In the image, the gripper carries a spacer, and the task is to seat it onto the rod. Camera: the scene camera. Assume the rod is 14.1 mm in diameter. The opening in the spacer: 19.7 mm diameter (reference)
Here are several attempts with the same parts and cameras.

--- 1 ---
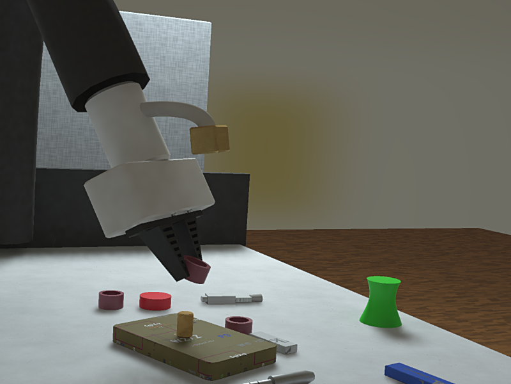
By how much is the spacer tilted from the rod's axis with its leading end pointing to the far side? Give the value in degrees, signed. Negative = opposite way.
3
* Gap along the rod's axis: 30.4 mm

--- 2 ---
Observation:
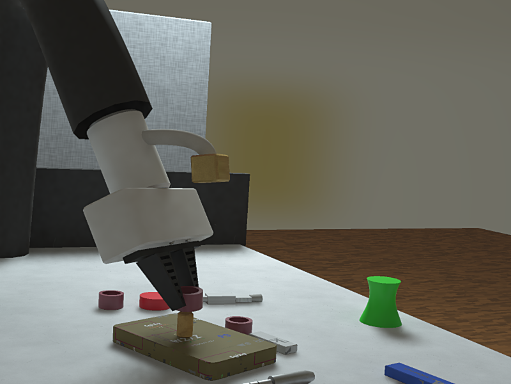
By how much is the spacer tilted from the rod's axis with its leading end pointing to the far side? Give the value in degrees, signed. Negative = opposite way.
4
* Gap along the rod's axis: 5.6 mm

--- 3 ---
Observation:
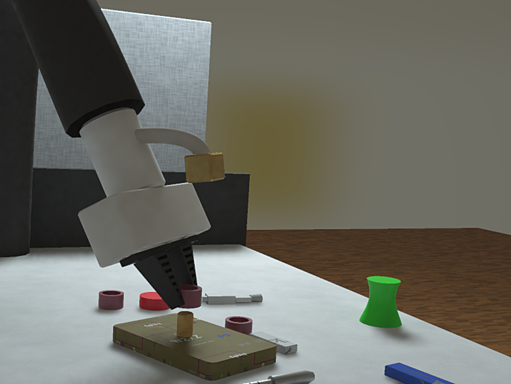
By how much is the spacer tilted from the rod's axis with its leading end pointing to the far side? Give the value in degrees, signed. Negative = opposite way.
0
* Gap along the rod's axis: 7.0 mm

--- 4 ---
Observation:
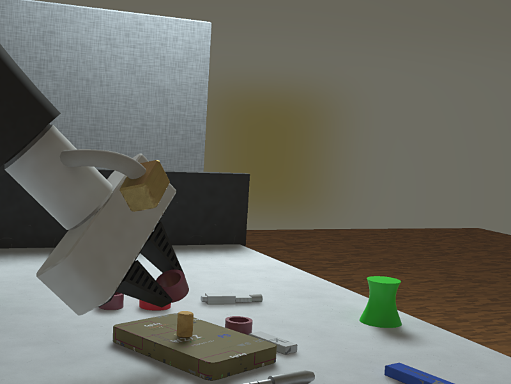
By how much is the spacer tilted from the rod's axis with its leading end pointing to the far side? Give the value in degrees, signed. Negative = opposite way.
27
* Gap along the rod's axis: 16.1 mm

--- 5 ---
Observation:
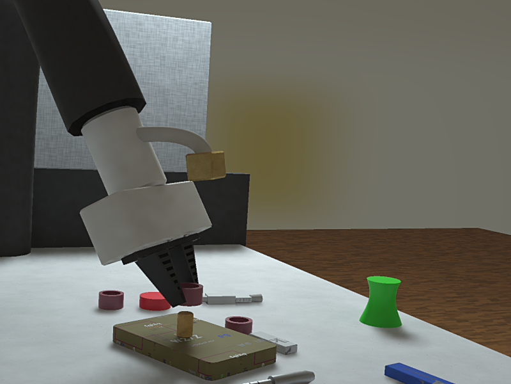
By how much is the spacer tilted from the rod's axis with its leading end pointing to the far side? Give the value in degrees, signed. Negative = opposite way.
0
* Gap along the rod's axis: 8.4 mm

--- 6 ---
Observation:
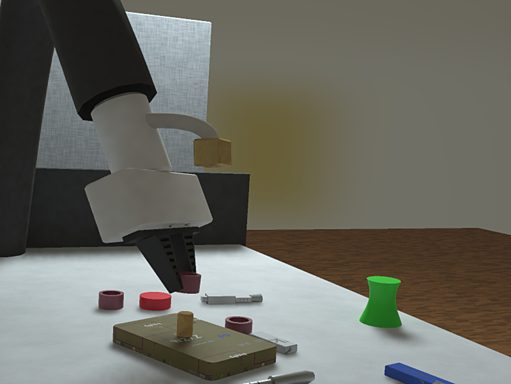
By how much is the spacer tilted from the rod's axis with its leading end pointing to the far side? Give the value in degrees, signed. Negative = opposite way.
-4
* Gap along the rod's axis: 19.3 mm
